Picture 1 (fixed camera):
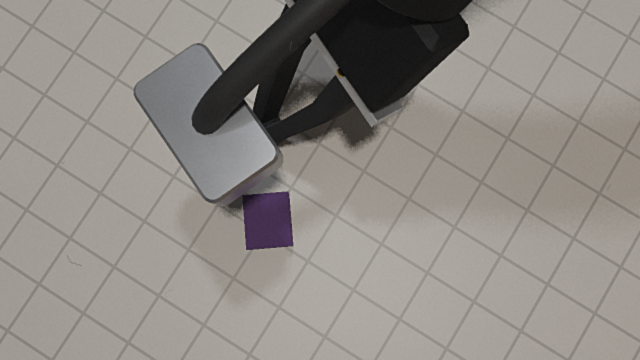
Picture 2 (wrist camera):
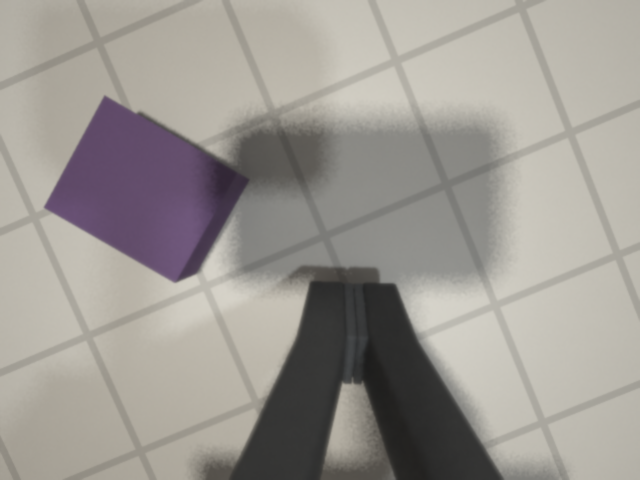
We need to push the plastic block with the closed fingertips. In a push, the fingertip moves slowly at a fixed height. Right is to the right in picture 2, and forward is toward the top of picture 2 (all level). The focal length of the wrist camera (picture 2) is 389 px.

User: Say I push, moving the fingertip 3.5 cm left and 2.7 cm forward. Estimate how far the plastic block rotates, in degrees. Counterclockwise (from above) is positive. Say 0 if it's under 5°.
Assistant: 19

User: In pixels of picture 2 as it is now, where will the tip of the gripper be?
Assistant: [209, 195]

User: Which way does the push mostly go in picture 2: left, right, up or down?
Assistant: left

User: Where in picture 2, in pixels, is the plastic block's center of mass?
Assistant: [154, 192]

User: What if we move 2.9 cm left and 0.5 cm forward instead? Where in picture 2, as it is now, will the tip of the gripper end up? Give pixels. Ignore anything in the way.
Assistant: [235, 284]

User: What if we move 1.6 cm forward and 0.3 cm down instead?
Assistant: [350, 241]

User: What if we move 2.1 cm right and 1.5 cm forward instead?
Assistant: [436, 245]
